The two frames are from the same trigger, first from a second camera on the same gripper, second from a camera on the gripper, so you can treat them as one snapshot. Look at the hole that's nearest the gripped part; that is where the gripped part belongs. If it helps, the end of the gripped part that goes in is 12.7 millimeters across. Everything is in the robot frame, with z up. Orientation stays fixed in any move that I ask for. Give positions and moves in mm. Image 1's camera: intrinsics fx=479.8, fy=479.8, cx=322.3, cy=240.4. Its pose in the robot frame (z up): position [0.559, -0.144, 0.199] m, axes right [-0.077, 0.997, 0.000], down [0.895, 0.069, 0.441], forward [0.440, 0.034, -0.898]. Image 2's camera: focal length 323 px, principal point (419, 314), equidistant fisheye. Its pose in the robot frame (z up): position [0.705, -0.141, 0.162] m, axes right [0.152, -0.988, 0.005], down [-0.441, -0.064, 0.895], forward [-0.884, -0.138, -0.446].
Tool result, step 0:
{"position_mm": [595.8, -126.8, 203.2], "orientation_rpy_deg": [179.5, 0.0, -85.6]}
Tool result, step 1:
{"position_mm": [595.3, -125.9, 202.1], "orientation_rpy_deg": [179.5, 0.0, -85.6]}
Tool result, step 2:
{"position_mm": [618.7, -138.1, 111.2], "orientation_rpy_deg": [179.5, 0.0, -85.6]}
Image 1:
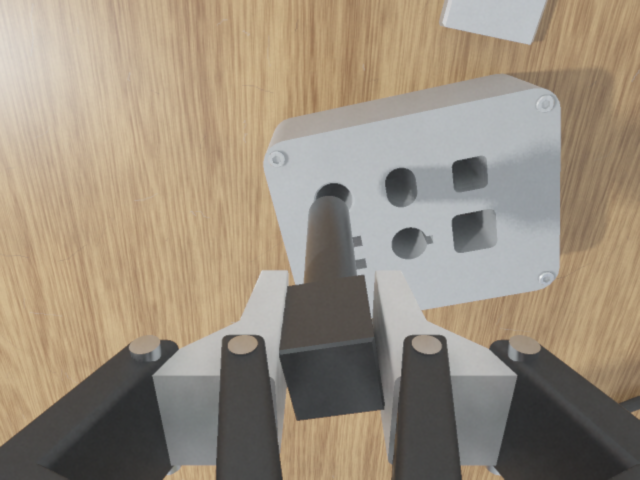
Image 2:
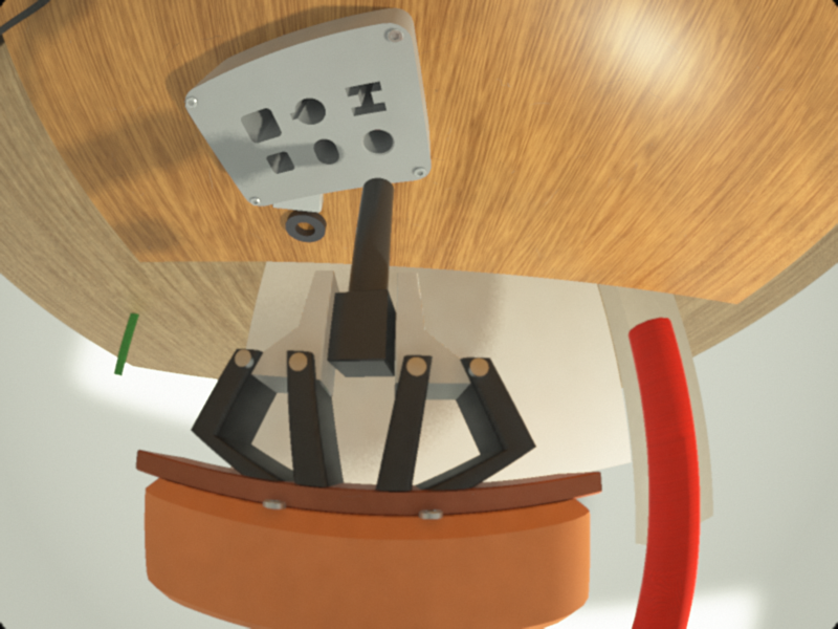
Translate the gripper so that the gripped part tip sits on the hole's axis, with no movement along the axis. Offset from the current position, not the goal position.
[5.4, 2.6, 0.0]
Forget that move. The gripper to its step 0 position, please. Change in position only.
[-22.9, 11.3, 92.0]
